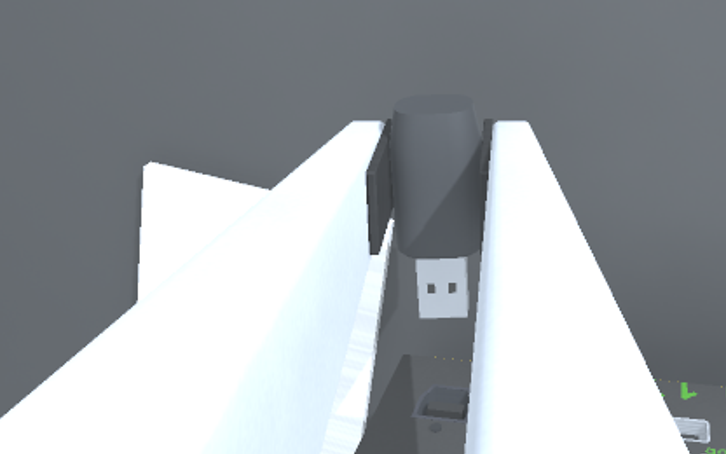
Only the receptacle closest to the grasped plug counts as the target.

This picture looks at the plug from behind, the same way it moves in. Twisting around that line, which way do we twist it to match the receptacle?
Clockwise.
